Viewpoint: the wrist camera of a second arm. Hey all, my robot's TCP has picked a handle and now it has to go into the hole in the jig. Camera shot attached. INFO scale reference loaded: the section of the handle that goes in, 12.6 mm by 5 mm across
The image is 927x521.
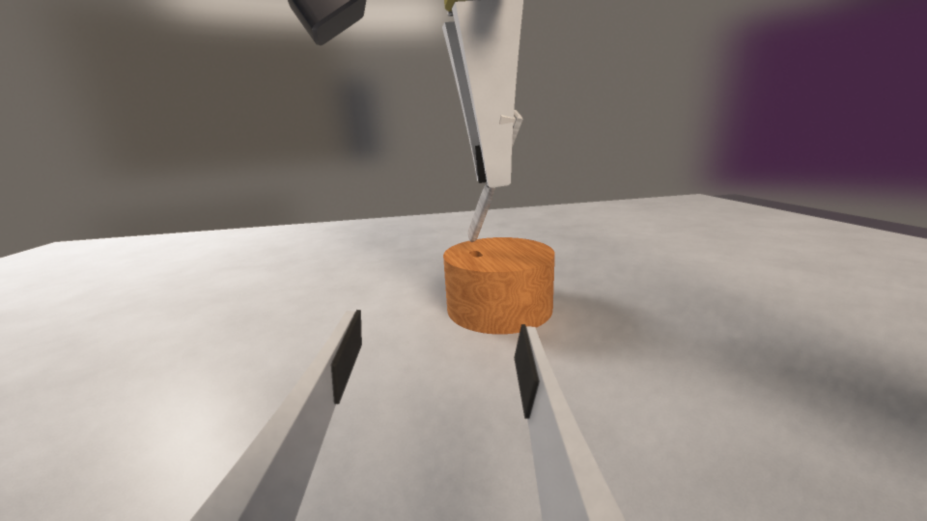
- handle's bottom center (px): [470, 239]
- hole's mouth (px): [475, 253]
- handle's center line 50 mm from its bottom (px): [491, 182]
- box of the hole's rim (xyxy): [469, 250, 482, 257]
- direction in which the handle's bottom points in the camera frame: [-0.27, 0.72, 0.64]
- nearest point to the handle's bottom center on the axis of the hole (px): [475, 241]
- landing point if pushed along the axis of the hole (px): [471, 251]
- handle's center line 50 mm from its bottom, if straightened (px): [467, 172]
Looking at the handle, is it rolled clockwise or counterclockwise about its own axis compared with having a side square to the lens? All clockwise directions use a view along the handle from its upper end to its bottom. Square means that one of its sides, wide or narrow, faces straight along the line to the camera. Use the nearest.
counterclockwise
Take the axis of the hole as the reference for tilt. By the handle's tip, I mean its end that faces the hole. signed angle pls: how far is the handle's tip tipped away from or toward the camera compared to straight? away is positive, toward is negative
+22.4°
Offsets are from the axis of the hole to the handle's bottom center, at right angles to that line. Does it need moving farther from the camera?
No.
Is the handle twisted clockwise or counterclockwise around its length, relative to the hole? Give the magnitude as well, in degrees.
Can't tell exactly from this view: probably between 18.0° clockwise and 11.0° counterclockwise. A closer look or another angle would help.
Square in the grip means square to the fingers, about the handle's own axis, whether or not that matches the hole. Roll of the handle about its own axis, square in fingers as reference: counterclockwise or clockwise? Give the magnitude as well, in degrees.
Can't tell exactly from this view: somewhere between 16.0° clockwise and 12.0° counterclockwise. A closer look or another angle would help.
